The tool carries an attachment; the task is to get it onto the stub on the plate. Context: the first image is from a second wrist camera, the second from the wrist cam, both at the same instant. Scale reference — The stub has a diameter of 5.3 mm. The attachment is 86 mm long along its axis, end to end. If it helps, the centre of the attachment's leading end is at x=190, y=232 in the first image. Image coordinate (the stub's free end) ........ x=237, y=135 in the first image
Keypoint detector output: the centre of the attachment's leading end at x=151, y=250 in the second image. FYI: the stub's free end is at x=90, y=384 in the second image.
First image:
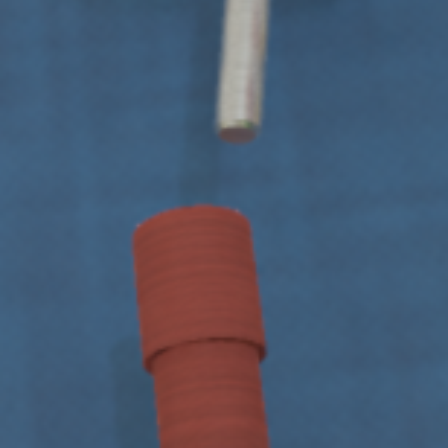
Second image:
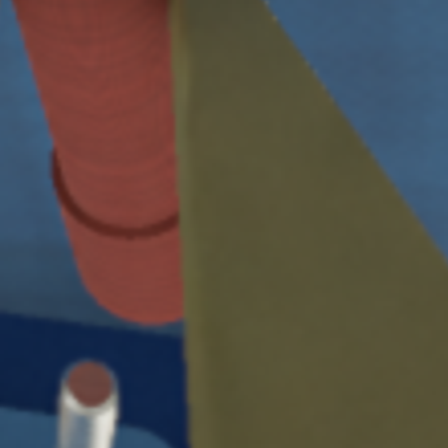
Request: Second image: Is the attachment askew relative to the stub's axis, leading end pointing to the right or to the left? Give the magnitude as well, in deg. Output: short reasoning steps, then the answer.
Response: Leading end at x=151, y=250
30 mm back along its center line: x=109, y=73
If it were straight, that would be at x=179, y=65
The difference has a component of 67.5 px to the left
At about 12.66 px/mm, that's 67.5 / 12.66 = 5.3 mm
Its rear end leans asin(5.3 / 30) = 10° that way, so its leading end points to the right
=> right, 10 degrees

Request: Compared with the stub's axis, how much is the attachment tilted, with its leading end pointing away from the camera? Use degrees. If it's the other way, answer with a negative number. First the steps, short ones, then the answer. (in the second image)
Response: Leading end at x=151, y=250
30 mm back along its center line: x=109, y=73
If it were straight, that would be at x=179, y=65
The difference has a component of 16.5 px nearer to the camera
At about 10.58 px/mm, that's 16.5 / 10.58 = 1.6 mm
Its rear end leans asin(1.6 / 30) = 3° that way, so its leading end points further from the camera
=> +3

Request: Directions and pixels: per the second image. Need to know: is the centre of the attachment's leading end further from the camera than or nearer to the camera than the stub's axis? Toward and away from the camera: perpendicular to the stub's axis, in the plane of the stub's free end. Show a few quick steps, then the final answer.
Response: The second image: leading end at x=151, y=250, stub at x=90, y=384
The first image: leading end at x=190, y=232, stub at x=237, y=135
Let g be the gap along the axis, d the offset away from the second image's camera, and s the offset to the right in the second image
s ≈ 3.9 mm
In the second image it looks 12.2 mm out along the axis: 0.41 g + 0.91 d - 0.03 s = 12.2
In the first image it looks 11.4 mm out along the axis: 0.88 g + 0.47 d - 0.03 s = 11.4
Solving: g = 7.7 mm, d = 10.1 mm
=> further

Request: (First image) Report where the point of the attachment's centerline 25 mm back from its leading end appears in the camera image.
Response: x=213, y=436

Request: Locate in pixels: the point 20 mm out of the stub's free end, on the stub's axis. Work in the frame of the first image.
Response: x=223, y=304

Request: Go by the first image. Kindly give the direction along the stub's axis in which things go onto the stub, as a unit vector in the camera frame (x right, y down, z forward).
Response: [0.11, -0.96, 0.27]

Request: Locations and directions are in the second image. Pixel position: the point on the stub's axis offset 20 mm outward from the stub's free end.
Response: x=101, y=279

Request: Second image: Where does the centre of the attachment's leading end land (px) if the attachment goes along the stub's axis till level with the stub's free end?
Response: x=145, y=290

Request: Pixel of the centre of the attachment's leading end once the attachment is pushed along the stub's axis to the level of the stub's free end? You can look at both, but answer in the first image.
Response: x=196, y=172
